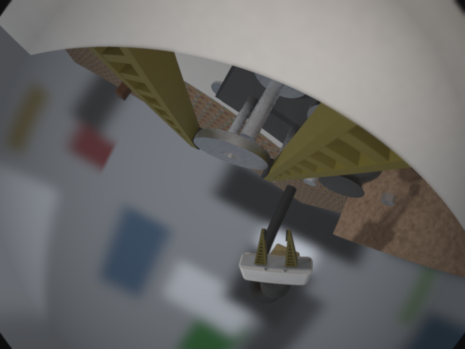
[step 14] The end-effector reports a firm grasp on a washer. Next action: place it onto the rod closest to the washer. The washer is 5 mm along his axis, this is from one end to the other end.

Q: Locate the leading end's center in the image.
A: (233, 147)

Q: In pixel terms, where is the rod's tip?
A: (247, 138)

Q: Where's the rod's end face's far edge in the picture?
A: (245, 140)

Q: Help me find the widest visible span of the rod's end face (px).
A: 17

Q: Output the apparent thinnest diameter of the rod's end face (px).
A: 6

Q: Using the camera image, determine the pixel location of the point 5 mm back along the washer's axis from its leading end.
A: (230, 155)

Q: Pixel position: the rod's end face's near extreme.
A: (248, 135)

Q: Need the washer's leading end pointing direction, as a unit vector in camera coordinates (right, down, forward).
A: [0.33, -0.93, 0.13]

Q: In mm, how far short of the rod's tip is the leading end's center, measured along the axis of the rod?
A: 9.6 mm

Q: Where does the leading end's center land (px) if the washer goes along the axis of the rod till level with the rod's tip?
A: (241, 133)

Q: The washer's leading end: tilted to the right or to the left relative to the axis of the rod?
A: Left

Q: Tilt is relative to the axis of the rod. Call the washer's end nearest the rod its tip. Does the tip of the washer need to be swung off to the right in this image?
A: Yes.
